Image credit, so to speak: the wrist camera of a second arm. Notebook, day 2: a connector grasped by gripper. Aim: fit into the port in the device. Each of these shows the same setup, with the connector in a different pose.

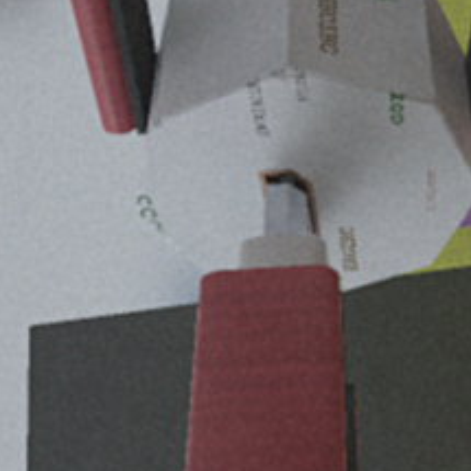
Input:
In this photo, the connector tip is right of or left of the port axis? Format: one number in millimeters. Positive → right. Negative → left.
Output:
0
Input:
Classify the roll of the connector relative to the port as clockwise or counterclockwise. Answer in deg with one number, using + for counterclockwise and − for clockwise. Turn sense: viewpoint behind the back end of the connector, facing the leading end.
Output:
0.0
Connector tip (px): (292, 220)
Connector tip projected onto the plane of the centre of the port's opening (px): (292, 211)
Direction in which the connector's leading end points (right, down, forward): [-0.04, -0.84, 0.53]

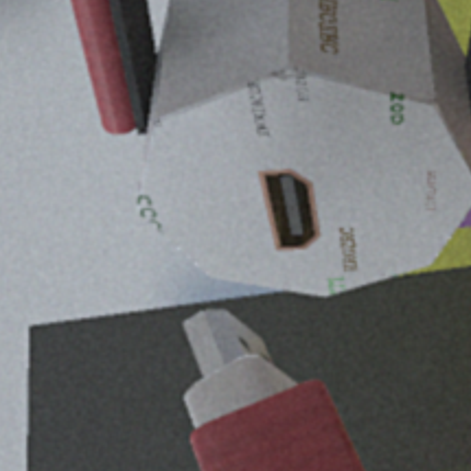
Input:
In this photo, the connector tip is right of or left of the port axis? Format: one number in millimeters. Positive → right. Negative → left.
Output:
-7
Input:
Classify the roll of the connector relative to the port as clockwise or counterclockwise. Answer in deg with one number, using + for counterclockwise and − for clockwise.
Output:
18.1
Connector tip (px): (227, 333)
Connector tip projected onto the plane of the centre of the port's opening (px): (232, 241)
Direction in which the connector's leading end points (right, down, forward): [-0.40, -0.78, 0.48]

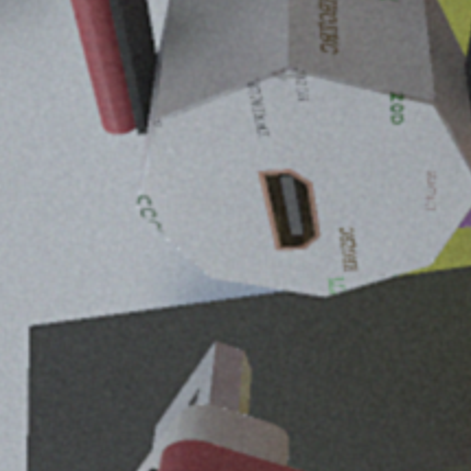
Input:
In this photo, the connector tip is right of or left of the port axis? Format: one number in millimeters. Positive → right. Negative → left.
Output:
-8
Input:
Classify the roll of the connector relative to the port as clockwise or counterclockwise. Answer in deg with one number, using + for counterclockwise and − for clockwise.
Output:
-34.5
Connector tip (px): (207, 391)
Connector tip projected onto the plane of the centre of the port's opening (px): (222, 159)
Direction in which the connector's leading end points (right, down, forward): [-0.04, -0.71, 0.71]

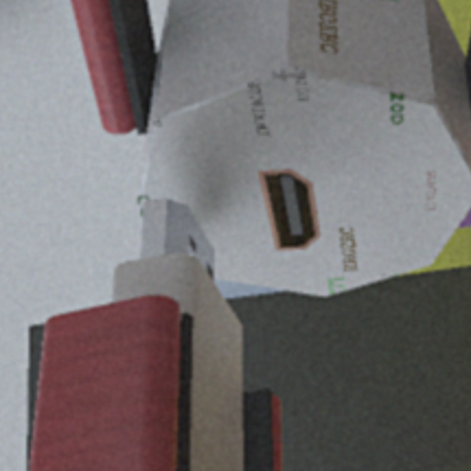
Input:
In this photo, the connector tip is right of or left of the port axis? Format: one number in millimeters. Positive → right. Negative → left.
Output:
-13
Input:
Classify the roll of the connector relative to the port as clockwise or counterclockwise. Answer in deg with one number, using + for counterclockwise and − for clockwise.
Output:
6.5
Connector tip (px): (184, 230)
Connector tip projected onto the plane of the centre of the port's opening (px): (186, 208)
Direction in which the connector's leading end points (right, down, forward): [-0.07, -0.88, 0.47]

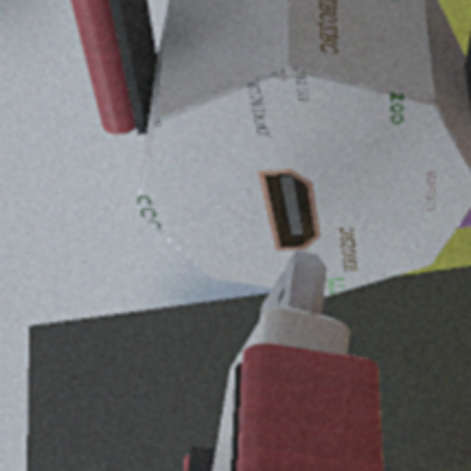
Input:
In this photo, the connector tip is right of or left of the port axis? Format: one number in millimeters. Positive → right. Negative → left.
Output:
1
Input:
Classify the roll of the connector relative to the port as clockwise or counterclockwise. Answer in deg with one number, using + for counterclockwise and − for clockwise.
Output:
-24.5
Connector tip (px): (296, 281)
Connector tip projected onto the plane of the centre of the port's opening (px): (296, 228)
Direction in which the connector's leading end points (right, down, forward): [0.08, -0.86, 0.51]

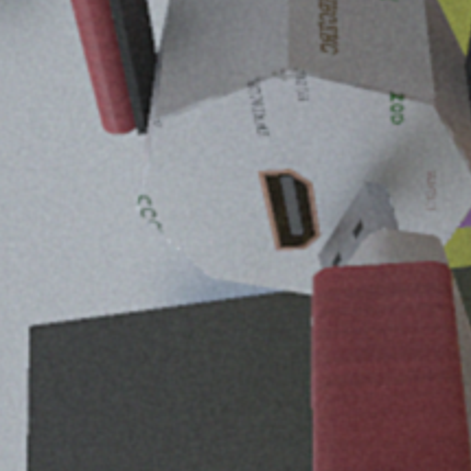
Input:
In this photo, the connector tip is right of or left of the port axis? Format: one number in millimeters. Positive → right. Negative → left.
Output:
8
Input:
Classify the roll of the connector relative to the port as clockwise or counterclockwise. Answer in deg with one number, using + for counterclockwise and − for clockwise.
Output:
-28.8
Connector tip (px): (356, 220)
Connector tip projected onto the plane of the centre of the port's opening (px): (356, 211)
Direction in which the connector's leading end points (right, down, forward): [-0.21, -0.82, 0.52]

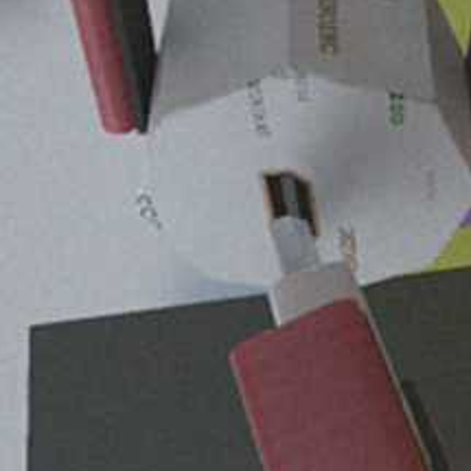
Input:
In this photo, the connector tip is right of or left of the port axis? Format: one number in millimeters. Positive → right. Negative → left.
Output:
0
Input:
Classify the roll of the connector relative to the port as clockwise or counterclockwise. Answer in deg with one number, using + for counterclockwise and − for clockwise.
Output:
0.4
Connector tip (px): (292, 248)
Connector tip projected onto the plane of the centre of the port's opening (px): (292, 220)
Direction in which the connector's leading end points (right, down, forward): [-0.33, -0.82, 0.46]

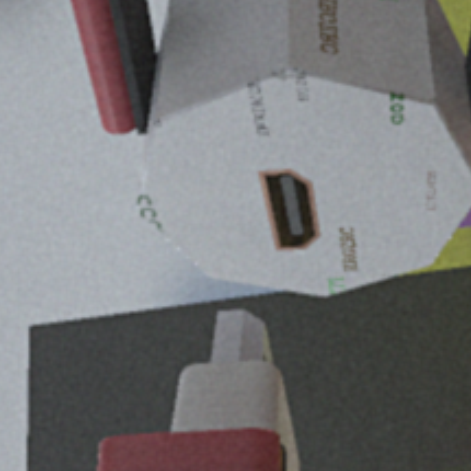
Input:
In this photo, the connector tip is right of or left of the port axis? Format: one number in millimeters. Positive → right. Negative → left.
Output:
-4
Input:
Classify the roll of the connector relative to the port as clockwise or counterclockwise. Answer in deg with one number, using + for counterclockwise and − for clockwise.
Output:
0.4
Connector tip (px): (250, 353)
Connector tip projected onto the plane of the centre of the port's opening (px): (256, 204)
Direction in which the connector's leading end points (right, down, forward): [-0.02, -0.72, 0.70]
